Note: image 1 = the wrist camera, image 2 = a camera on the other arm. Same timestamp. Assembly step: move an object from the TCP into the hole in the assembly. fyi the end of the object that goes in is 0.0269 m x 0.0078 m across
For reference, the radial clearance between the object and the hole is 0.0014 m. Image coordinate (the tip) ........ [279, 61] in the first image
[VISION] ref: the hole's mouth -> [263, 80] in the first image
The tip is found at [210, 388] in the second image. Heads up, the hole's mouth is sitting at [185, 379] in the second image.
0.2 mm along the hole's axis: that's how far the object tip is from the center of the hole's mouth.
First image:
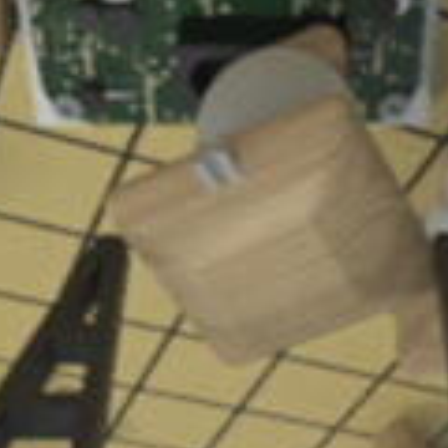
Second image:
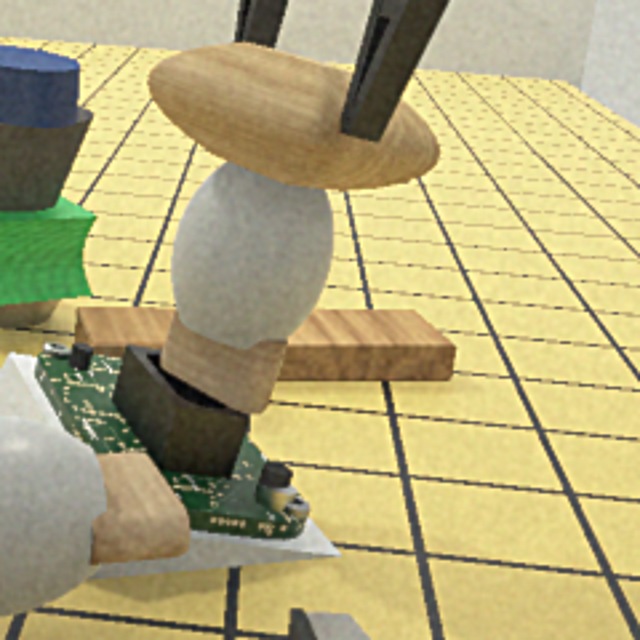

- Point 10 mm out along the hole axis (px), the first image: [262, 107]
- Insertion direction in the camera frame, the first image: [-0.02, -0.62, 0.78]
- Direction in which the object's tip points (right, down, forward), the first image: [-0.02, -0.62, 0.78]
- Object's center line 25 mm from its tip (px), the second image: [247, 269]
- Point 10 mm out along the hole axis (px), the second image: [199, 332]
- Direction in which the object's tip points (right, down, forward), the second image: [-0.26, 0.92, 0.28]
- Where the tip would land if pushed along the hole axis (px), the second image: [210, 388]
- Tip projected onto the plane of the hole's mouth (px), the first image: [279, 61]
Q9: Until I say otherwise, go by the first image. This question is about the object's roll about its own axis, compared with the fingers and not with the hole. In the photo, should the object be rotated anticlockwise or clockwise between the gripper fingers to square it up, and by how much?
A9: It should be rotated 27° clockwise between the fingers.
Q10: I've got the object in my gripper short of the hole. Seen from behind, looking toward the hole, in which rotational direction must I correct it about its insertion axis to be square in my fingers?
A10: Clockwise
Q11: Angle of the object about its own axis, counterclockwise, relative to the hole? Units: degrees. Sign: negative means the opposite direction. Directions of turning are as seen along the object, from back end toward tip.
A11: 27
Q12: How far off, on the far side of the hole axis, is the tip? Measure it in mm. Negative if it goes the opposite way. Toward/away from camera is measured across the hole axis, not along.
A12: -4.4
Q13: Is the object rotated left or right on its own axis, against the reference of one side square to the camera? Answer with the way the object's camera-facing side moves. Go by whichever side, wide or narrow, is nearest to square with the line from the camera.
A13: Left
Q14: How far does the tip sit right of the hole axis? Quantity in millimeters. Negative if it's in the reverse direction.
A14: 3.2
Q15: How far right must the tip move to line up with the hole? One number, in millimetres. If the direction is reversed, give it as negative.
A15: -3.2
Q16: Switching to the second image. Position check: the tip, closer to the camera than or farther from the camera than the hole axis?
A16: Closer
